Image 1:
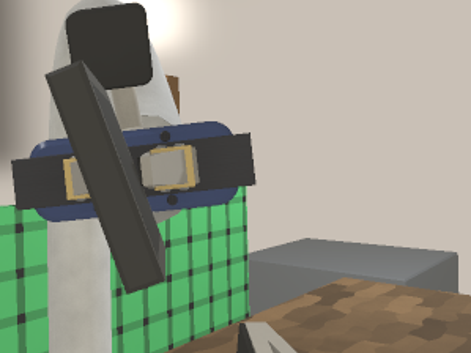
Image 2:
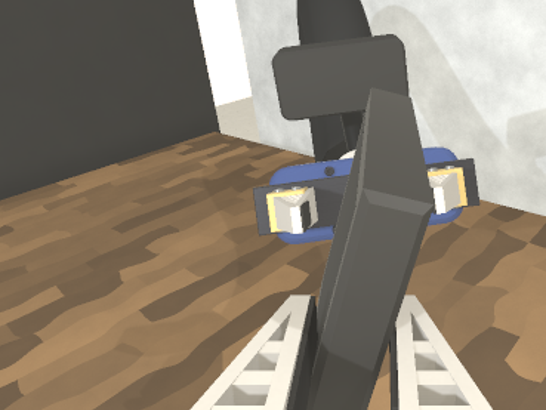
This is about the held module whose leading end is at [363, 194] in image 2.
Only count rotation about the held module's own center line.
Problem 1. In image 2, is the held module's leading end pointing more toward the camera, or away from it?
Away

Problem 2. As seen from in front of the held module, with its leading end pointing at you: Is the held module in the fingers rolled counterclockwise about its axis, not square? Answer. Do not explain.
Yes

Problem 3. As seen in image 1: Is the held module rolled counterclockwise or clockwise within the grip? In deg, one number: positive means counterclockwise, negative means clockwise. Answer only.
14

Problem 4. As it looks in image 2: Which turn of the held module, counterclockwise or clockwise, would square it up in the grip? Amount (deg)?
Counterclockwise, 14°
